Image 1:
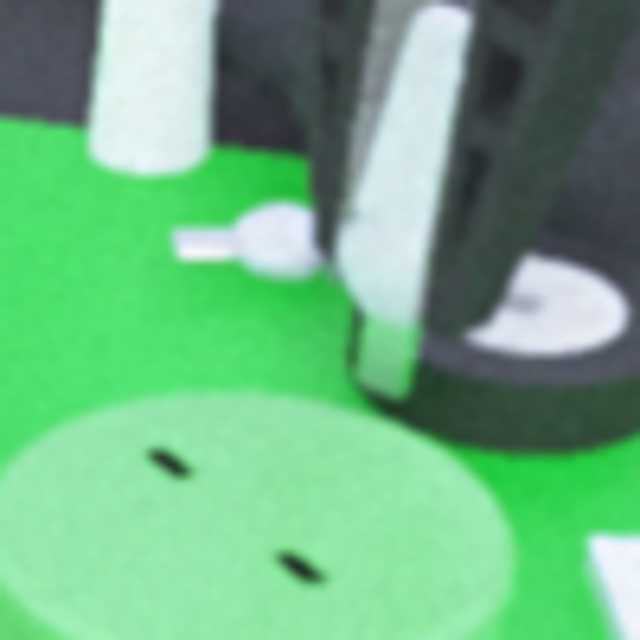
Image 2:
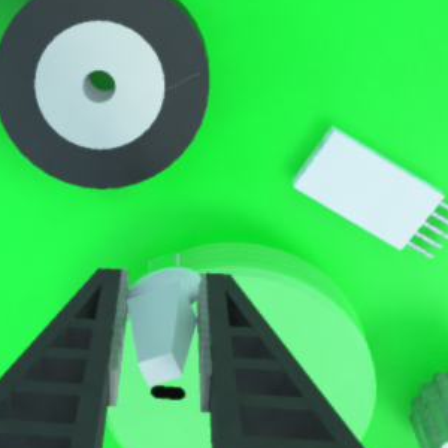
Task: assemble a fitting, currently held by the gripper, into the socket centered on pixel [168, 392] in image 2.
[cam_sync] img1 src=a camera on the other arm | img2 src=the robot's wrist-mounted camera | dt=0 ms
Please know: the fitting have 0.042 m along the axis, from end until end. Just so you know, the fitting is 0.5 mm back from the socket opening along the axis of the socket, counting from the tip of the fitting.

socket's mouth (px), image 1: (169, 463)
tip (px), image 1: (380, 385)
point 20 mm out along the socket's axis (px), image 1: (185, 295)
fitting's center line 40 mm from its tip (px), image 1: (445, 41)
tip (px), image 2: (164, 260)
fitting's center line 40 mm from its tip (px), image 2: (160, 361)
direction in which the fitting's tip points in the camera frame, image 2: [0.14, -0.37, 0.92]
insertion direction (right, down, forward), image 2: [0.17, -0.37, 0.92]
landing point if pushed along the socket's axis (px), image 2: (164, 259)
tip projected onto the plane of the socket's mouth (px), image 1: (380, 389)
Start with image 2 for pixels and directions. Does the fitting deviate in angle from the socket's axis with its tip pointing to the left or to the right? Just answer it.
left
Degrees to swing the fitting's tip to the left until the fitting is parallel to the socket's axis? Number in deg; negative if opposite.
-2
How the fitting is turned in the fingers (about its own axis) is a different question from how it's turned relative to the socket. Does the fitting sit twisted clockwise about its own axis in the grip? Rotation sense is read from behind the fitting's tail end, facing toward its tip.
no
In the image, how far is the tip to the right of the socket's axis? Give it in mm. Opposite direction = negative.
-3.4
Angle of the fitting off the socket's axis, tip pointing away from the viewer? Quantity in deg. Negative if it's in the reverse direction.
0
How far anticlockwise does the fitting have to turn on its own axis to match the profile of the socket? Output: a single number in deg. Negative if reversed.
-24
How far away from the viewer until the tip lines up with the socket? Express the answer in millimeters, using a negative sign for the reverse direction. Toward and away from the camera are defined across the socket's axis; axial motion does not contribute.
30.6
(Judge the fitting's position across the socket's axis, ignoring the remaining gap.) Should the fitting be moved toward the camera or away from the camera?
away from the camera
